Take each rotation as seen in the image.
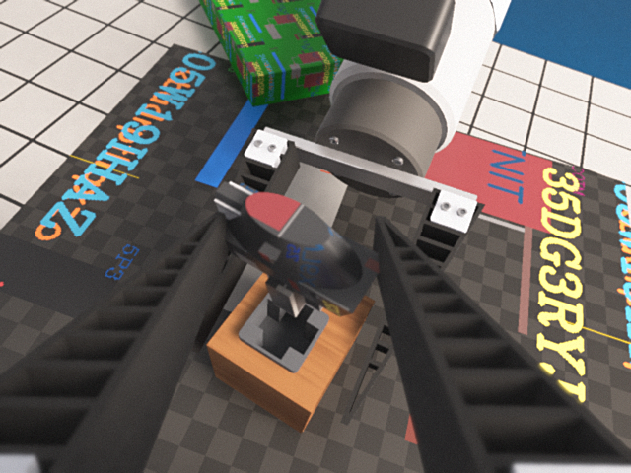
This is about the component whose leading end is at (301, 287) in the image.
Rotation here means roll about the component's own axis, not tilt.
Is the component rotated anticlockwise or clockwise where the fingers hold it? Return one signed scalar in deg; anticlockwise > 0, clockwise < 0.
-32

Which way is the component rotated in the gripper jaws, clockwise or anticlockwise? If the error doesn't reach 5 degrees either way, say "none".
clockwise
